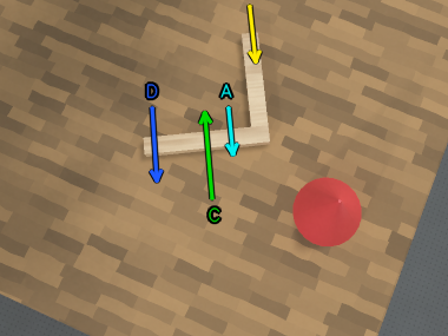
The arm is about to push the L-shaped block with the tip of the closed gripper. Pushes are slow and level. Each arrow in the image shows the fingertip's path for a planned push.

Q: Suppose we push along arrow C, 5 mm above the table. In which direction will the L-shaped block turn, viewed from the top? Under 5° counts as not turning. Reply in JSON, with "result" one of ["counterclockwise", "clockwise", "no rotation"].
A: {"result": "clockwise"}
